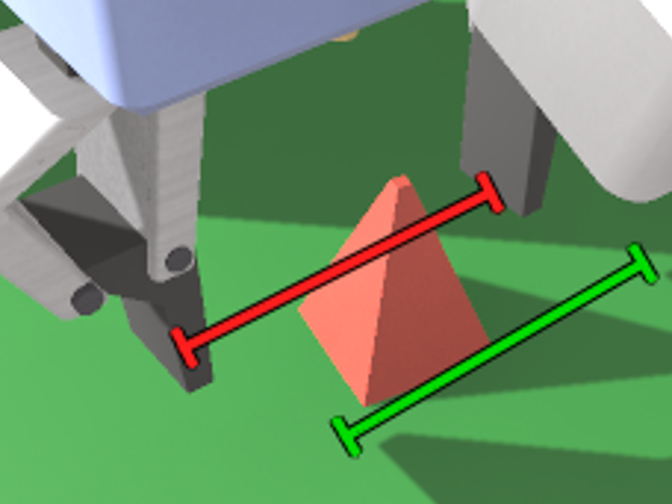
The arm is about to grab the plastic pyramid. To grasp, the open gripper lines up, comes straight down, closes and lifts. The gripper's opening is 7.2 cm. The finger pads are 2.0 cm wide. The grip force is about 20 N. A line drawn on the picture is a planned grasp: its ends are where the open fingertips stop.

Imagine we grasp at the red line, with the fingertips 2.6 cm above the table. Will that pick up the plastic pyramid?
Yes
